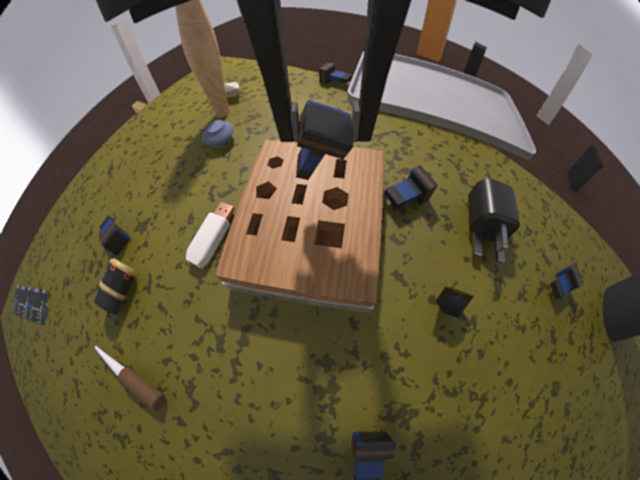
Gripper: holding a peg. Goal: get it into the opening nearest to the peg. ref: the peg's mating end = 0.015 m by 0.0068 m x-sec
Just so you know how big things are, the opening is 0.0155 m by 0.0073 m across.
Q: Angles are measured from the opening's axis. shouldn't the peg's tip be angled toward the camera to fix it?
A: yes
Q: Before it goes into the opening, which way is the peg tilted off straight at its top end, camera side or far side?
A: Camera side
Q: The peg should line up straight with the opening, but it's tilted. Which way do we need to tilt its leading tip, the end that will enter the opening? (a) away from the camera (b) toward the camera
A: b
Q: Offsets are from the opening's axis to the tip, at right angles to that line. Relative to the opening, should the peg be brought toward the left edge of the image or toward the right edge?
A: It should be brought toward the left edge.
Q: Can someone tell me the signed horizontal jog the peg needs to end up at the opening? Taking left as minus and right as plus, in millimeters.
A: -4 mm
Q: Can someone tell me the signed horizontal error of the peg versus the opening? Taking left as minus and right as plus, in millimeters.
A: +4 mm
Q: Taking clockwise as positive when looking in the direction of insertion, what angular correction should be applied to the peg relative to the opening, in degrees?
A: 9°
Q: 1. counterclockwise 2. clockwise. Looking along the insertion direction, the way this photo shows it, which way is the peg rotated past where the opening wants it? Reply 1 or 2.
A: 1
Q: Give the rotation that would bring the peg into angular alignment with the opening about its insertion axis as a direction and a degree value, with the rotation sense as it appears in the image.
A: clockwise 9 deg
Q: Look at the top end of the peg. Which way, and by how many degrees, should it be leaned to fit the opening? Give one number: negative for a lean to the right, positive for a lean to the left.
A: +23°
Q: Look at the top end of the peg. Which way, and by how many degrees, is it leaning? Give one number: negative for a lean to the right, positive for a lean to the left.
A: -23°
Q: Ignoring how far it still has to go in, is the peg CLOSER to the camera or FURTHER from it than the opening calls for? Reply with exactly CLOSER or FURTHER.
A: CLOSER
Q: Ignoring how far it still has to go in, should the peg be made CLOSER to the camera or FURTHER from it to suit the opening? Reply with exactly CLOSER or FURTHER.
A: FURTHER
